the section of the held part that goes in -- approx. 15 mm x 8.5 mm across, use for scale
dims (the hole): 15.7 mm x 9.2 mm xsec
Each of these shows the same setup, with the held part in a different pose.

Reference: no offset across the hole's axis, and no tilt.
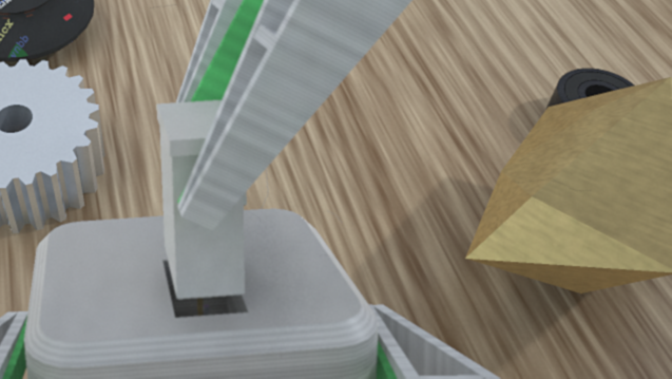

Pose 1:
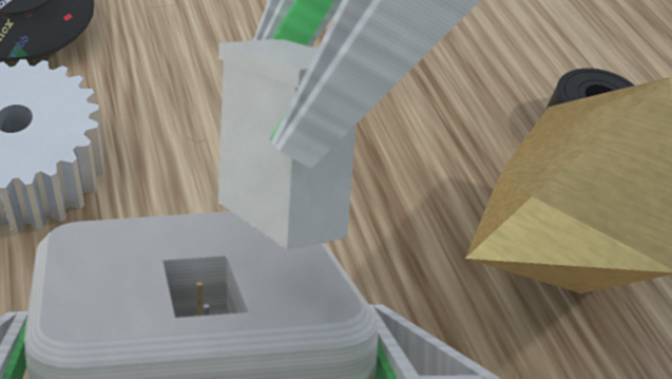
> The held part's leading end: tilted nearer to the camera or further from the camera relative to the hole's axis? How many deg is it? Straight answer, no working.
1 deg nearer
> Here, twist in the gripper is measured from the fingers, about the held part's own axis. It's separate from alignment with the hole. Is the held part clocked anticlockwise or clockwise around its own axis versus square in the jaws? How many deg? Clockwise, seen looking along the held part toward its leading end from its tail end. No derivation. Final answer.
21 deg anticlockwise
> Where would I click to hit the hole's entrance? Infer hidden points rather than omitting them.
x=202, y=284
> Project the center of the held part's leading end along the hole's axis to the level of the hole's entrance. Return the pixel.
x=279, y=306

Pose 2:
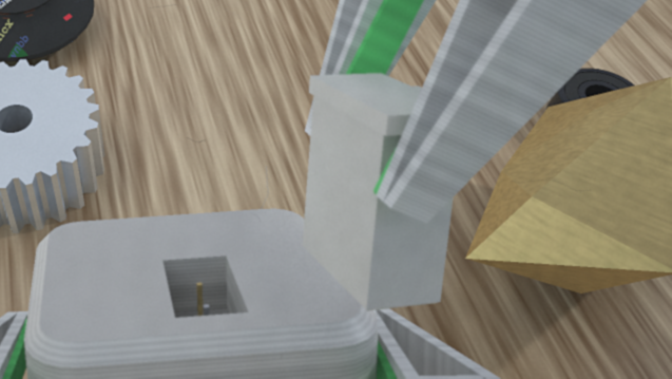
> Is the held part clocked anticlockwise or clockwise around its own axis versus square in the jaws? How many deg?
7 deg anticlockwise
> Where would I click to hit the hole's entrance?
x=202, y=284
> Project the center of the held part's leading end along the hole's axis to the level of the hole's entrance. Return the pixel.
x=364, y=343

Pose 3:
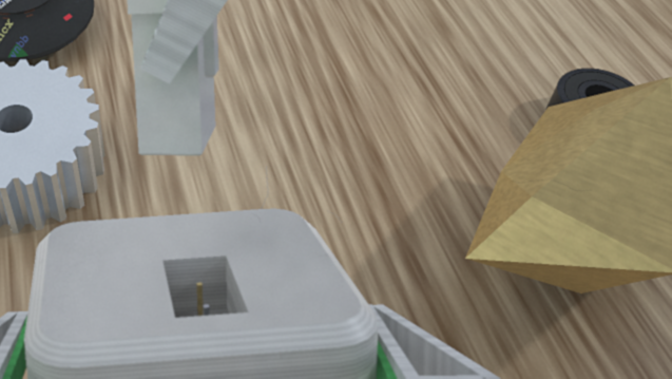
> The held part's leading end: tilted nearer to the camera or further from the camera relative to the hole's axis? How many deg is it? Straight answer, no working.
3 deg nearer
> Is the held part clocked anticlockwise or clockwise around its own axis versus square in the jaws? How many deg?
8 deg clockwise
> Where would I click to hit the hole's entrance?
x=202, y=284
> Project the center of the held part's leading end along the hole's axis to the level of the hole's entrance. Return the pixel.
x=183, y=252

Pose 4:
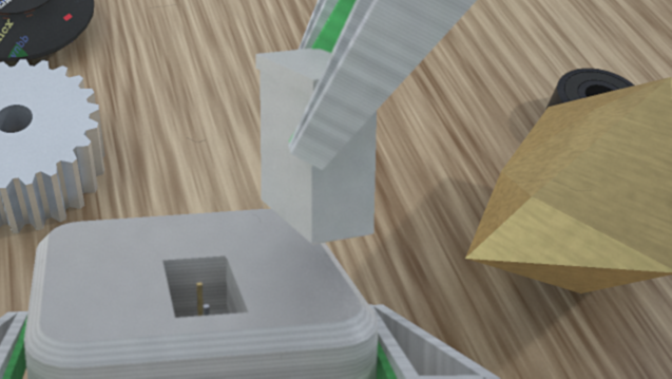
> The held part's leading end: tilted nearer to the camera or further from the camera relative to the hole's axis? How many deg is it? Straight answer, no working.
0 deg
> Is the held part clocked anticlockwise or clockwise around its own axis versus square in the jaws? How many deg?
22 deg anticlockwise
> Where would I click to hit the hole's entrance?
x=202, y=284
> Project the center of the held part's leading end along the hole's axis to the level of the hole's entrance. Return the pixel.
x=313, y=276
